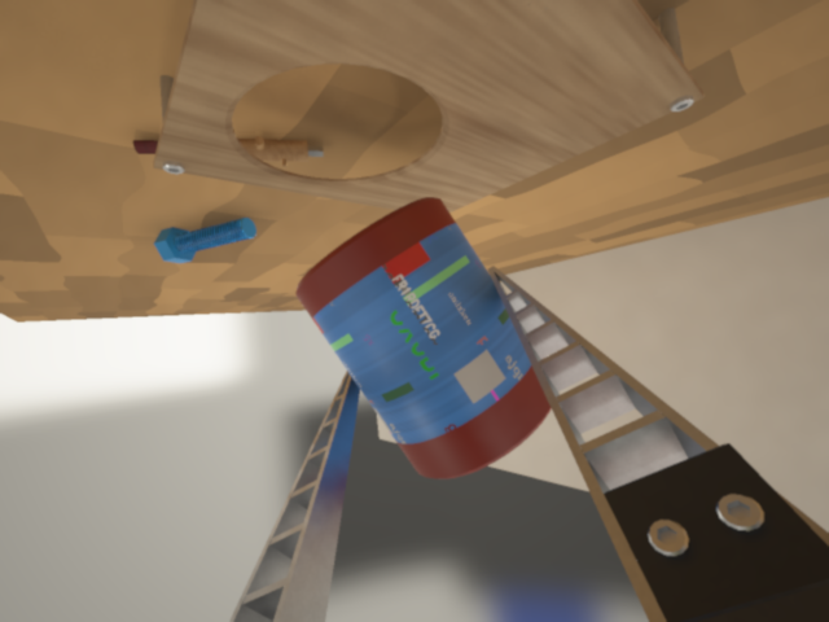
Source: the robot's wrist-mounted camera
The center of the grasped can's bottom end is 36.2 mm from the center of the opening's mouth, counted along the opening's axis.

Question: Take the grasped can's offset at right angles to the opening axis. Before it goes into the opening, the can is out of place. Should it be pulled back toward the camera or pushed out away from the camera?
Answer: Pulled back

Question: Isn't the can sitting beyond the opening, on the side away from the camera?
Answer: Yes

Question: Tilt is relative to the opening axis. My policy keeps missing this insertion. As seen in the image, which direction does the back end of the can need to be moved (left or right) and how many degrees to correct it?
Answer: Left, 28.0 degrees

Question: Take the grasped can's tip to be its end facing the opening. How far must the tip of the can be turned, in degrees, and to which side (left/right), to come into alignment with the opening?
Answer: 28.0 degrees, right

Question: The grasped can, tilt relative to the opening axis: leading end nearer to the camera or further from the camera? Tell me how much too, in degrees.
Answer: nearer, 4.1°

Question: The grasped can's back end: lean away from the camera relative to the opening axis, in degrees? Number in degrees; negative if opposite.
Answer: 4.1

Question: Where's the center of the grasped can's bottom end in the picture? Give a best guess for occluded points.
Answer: (367, 245)

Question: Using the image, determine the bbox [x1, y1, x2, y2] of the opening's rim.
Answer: [233, 68, 442, 183]

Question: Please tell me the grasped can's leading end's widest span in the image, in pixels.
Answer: 162 px

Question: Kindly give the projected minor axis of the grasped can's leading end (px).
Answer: 26 px

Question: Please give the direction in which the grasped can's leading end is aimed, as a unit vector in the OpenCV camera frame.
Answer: [-0.55, -0.83, -0.06]

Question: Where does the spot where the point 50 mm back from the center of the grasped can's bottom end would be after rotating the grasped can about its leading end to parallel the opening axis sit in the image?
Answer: (380, 377)

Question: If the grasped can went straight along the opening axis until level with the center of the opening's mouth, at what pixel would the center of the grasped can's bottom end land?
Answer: (357, 153)
